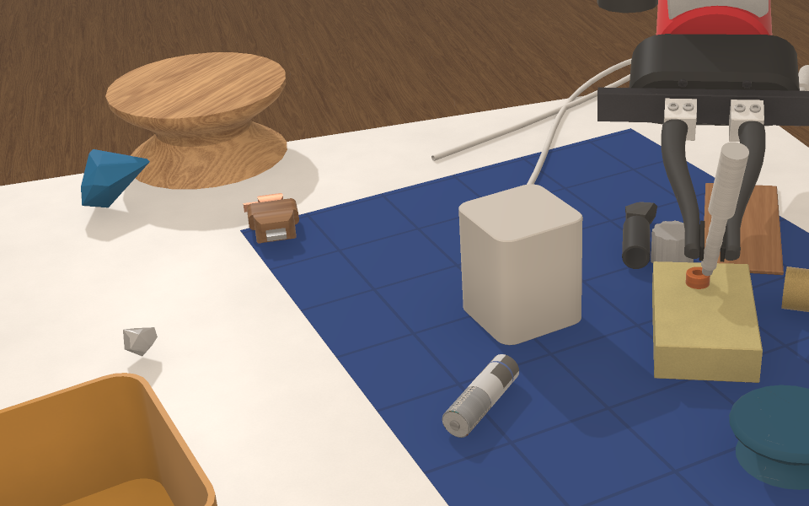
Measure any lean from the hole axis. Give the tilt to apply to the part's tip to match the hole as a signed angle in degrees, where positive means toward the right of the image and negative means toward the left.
+6.1°
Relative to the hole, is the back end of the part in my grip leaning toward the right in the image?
Yes
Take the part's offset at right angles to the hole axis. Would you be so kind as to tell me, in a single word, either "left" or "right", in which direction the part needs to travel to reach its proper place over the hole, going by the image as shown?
left
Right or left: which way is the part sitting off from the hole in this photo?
right
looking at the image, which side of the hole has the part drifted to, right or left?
right
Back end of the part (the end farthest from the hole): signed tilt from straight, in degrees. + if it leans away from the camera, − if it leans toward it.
-15.0°
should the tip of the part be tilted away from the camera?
no
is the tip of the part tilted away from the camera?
yes
